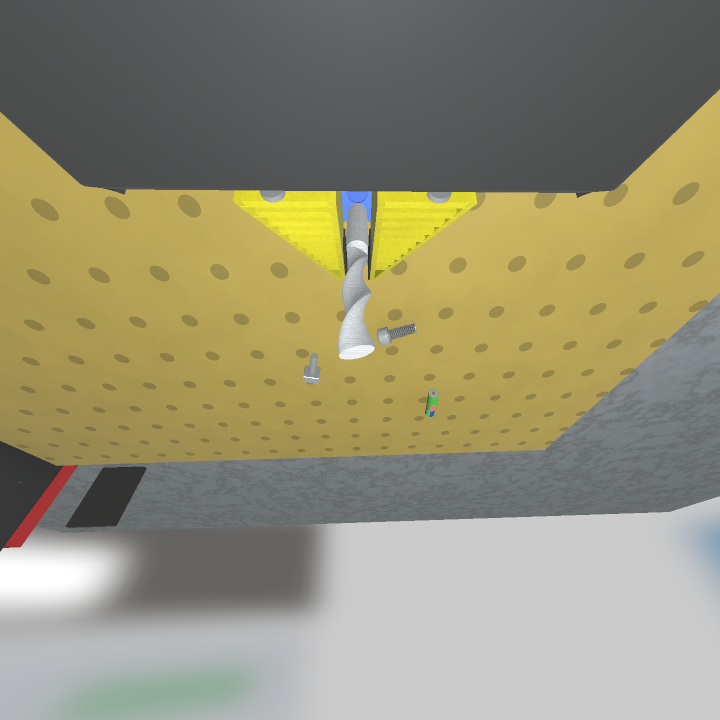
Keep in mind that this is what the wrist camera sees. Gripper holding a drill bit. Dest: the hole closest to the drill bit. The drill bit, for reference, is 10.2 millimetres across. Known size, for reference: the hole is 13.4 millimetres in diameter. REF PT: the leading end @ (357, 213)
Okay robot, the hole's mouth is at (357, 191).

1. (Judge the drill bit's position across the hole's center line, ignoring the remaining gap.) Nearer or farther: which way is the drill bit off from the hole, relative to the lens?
Farther
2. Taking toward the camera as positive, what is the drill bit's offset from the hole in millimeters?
-1.3 mm
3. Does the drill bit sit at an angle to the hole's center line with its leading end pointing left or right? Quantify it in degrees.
0°
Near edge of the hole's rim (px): (357, 178)
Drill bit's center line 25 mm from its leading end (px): (357, 232)
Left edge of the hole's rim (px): (346, 190)
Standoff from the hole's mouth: 33.7 mm
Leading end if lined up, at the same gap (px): (357, 210)
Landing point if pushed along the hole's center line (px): (357, 193)
